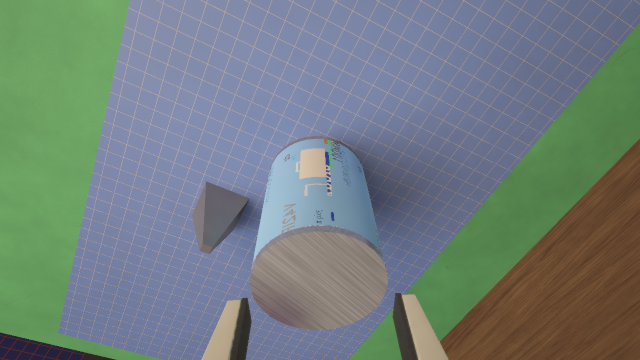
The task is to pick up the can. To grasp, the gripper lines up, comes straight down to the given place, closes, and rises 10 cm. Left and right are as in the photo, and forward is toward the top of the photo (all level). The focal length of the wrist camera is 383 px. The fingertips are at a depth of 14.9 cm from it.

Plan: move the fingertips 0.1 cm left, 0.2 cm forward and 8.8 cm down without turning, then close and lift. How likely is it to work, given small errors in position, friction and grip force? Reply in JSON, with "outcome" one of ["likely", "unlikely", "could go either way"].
{"outcome": "unlikely"}

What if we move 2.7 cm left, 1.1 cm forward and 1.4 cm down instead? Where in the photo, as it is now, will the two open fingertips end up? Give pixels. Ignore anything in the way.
(185, 263) and (324, 259)

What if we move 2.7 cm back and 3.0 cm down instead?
(264, 297) and (377, 294)

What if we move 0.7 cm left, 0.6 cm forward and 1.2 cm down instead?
(235, 276) and (372, 271)

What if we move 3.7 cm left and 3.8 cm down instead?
(183, 244) and (301, 241)
